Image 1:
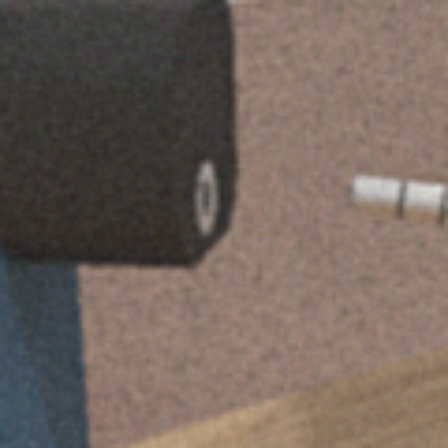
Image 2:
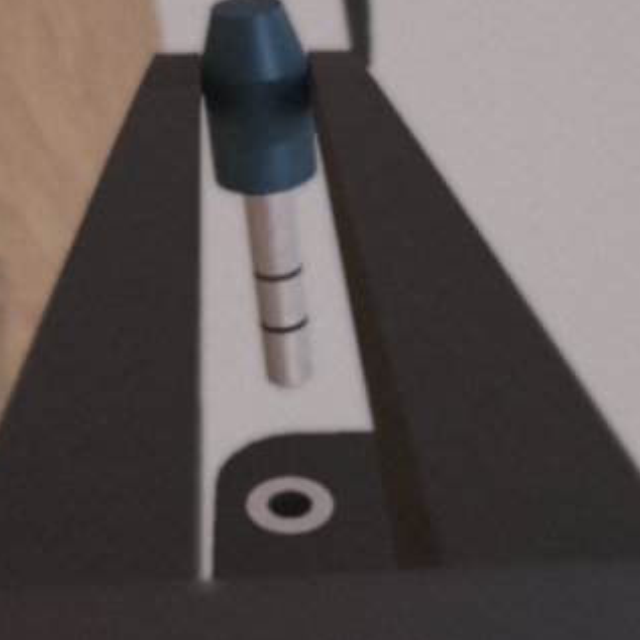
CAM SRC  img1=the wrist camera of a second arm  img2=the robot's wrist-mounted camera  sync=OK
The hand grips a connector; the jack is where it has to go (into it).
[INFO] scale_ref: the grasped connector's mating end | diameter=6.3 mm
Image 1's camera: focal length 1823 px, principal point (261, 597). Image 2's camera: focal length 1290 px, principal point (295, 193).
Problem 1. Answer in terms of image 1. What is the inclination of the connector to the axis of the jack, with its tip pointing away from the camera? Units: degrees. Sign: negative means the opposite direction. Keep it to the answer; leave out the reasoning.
-3
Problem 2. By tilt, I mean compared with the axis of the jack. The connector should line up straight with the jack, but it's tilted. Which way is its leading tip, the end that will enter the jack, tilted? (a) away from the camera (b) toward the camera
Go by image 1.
b
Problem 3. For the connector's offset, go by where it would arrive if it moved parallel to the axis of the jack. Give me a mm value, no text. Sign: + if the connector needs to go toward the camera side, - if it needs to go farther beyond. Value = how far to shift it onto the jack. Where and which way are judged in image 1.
5.8
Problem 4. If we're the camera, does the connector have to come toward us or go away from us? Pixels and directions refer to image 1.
toward us
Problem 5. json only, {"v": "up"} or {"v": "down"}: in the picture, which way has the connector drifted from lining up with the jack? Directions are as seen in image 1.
{"v": "up"}
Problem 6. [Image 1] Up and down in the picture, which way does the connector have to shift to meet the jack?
Down
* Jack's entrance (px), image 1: (206, 198)
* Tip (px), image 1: (350, 194)
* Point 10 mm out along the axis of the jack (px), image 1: (261, 199)
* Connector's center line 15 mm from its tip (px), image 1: (433, 204)
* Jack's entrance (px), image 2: (289, 504)
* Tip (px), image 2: (290, 378)
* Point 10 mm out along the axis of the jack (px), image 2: (289, 446)
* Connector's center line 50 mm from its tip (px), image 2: (247, 12)
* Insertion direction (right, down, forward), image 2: [0.00, 0.91, 0.42]
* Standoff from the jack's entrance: 2.50 cm
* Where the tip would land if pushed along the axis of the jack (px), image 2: (290, 532)
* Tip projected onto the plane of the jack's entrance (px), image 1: (214, 190)
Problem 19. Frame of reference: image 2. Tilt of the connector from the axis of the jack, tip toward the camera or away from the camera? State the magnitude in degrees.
Away, 2 degrees
